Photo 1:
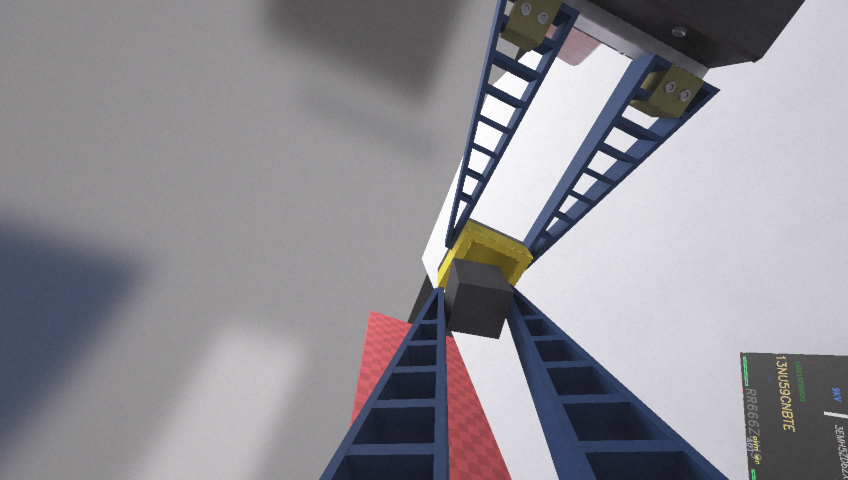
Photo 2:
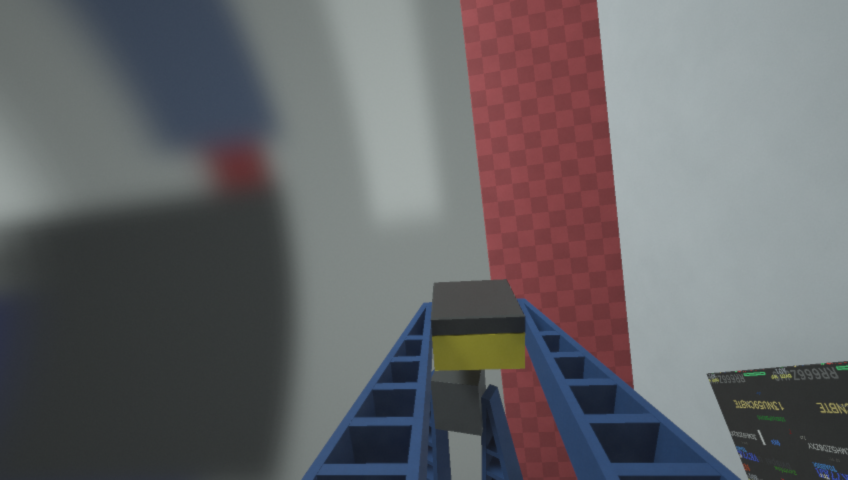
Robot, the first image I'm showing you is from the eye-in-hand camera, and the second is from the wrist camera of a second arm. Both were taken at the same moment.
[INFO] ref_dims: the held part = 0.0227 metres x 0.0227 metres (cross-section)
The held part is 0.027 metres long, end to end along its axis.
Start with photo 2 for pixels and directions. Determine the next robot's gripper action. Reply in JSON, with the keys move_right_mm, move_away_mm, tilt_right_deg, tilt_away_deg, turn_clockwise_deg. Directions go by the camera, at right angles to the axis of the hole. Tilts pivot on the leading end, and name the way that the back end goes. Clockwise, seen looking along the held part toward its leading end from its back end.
{"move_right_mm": 8.6, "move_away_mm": -1.6, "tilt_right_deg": -2, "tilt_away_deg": 3, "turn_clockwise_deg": 13}
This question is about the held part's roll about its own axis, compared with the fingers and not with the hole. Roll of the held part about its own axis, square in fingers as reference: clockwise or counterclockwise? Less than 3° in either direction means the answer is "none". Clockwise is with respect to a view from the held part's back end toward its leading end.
clockwise
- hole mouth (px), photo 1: [484, 273]
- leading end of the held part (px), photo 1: [470, 282]
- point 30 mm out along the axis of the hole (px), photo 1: [492, 302]
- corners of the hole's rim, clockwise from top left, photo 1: [473, 241], [519, 262], [494, 302], [449, 283]
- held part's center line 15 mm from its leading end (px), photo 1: [475, 297]
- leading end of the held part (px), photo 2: [458, 368]
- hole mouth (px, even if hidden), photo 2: [475, 344]
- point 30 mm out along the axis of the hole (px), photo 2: [477, 396]
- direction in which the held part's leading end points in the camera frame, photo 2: [-0.10, -0.97, -0.21]
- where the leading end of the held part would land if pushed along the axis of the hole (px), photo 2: [456, 342]
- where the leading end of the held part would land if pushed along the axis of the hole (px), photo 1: [468, 269]
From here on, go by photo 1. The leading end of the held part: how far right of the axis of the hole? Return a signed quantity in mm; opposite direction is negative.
-7.8
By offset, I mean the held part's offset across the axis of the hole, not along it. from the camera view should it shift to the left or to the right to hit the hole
to the right
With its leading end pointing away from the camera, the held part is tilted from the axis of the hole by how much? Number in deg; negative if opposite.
1
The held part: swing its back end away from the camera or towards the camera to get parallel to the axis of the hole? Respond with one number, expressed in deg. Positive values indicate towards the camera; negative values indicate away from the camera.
-1
